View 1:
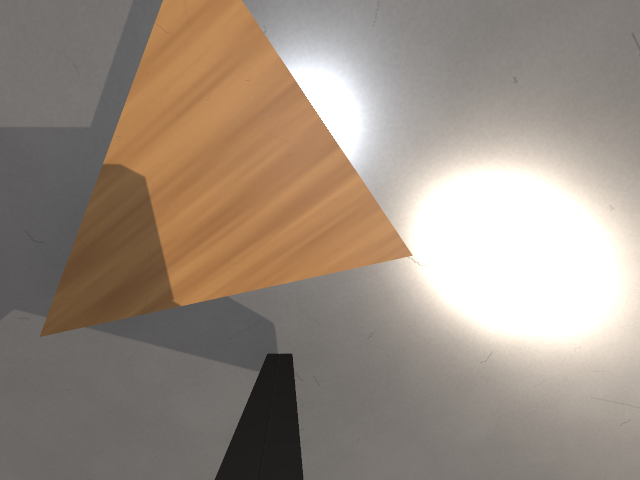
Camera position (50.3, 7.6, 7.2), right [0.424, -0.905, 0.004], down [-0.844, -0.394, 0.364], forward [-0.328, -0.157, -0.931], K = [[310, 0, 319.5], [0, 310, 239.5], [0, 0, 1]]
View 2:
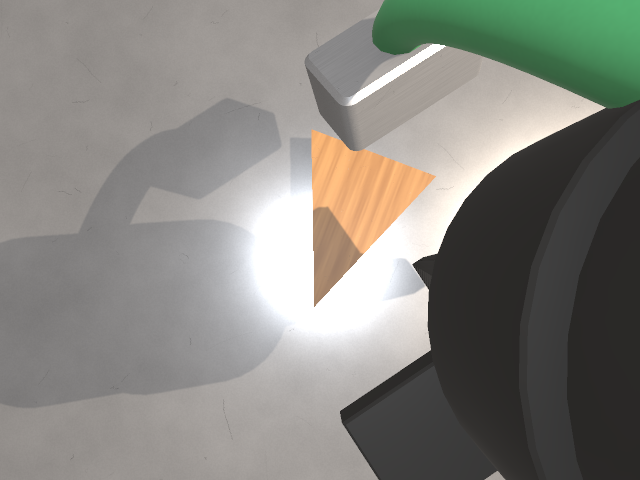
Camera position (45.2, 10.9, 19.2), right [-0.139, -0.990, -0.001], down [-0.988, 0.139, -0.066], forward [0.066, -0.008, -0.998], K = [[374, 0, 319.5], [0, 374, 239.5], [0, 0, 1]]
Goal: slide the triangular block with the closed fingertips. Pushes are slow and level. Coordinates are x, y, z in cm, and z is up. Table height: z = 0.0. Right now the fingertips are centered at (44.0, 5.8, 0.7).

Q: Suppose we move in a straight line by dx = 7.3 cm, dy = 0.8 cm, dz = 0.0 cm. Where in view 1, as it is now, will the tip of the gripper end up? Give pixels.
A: (392, 88)

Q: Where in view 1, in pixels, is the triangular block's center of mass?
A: (220, 197)

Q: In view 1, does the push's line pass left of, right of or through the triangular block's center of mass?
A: Right of it

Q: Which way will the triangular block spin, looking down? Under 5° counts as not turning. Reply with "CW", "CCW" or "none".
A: CCW
